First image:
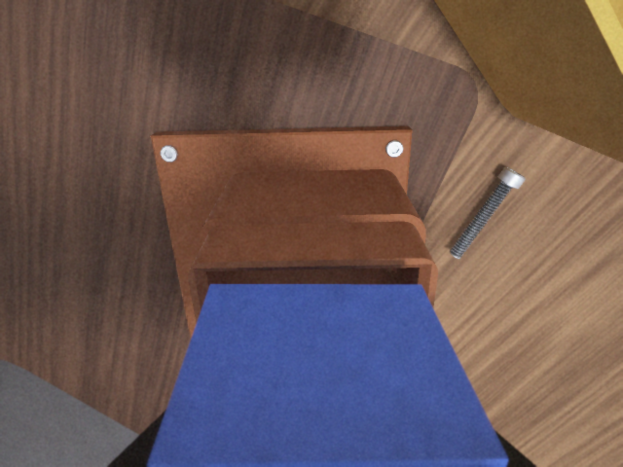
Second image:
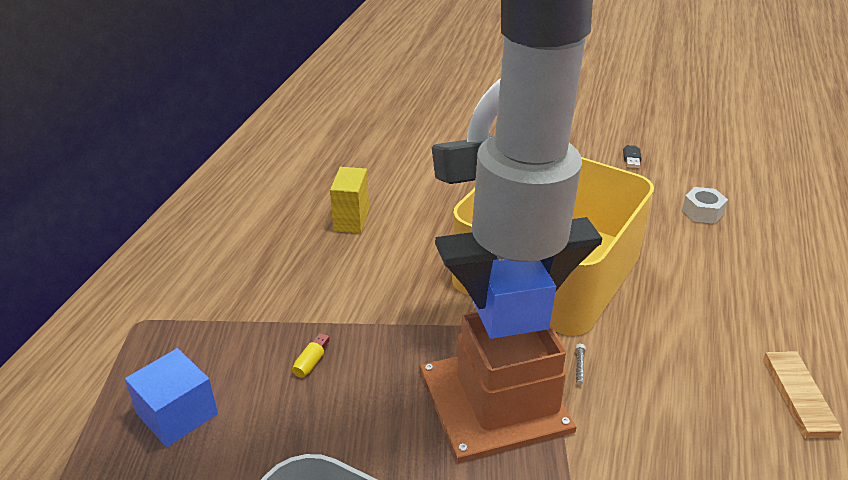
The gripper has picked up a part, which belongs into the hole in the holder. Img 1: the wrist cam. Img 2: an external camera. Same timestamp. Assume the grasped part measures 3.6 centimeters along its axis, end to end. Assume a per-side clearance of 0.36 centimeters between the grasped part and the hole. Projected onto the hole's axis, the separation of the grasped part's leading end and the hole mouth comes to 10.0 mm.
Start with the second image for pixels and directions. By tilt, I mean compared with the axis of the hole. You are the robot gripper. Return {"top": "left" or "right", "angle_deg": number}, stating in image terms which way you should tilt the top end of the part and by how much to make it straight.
{"top": "left", "angle_deg": 2}
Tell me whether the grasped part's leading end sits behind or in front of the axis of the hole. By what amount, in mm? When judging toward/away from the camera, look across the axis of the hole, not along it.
7 mm behind
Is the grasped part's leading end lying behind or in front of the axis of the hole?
Behind
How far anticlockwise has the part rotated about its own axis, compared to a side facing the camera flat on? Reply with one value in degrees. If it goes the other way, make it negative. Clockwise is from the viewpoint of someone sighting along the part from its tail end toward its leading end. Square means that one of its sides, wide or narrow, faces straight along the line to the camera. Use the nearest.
24
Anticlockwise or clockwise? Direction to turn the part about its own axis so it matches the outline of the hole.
Anticlockwise
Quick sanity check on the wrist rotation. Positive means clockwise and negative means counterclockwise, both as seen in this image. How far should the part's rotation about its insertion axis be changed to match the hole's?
-3°
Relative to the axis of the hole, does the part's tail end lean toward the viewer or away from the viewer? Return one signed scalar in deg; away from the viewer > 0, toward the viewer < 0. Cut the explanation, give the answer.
1
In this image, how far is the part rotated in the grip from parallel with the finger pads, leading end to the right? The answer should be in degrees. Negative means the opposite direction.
0
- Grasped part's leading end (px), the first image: (314, 363)
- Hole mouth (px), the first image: (314, 357)
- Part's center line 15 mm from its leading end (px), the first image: (317, 425)
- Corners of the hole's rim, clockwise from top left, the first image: (203, 276), (421, 272), (404, 423), (228, 425)
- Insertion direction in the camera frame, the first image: [0.00, -0.44, 0.90]
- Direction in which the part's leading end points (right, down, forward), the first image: [-0.03, -0.44, 0.90]
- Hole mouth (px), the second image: (512, 333)
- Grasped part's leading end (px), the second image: (509, 313)
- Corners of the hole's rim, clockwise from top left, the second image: (467, 316), (531, 302), (561, 350), (492, 366)
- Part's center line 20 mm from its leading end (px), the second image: (512, 290)
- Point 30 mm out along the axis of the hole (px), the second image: (516, 298)
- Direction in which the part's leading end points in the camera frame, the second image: [-0.03, 0.80, 0.60]
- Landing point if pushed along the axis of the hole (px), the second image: (508, 325)
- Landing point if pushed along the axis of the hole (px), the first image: (313, 331)
